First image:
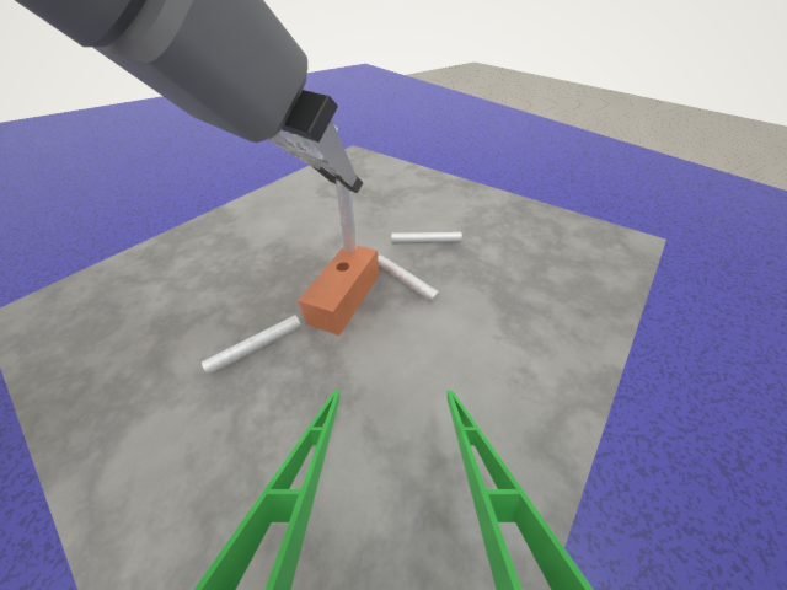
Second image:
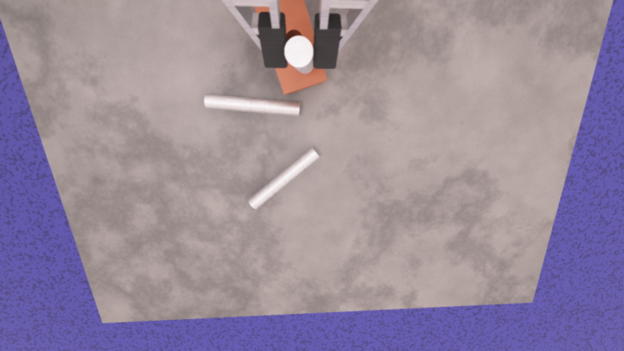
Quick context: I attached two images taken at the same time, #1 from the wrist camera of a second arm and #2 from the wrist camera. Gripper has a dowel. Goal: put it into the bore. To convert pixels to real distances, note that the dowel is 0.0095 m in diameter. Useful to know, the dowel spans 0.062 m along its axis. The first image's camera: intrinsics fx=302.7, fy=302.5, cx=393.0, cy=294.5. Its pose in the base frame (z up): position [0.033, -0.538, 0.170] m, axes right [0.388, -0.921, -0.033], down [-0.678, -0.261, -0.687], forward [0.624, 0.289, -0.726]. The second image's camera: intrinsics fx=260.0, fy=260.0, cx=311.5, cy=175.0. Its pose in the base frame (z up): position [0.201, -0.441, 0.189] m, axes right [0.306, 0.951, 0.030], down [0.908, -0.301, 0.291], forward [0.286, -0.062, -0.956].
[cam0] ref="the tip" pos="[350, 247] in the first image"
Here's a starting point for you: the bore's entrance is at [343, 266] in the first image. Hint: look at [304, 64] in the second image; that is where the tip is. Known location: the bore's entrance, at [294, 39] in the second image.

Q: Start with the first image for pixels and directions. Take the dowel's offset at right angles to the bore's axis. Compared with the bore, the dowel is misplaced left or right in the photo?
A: Right

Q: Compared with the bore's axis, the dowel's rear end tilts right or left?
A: Right

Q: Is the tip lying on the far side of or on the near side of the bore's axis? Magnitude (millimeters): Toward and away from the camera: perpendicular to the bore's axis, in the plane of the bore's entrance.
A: Far side, 13.1 mm

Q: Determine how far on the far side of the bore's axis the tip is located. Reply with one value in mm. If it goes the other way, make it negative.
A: 13.1

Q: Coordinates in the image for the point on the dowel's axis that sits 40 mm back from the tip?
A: [345, 197]

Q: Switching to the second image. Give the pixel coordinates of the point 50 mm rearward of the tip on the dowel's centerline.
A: [300, 55]

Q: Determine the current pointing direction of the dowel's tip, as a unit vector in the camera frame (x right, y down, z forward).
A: [0.01, -0.33, 0.94]

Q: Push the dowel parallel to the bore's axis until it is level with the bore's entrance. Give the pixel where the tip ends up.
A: [304, 65]

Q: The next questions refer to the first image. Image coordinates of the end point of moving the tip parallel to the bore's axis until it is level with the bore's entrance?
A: [351, 253]

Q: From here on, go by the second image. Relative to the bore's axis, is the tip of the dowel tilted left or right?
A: Right
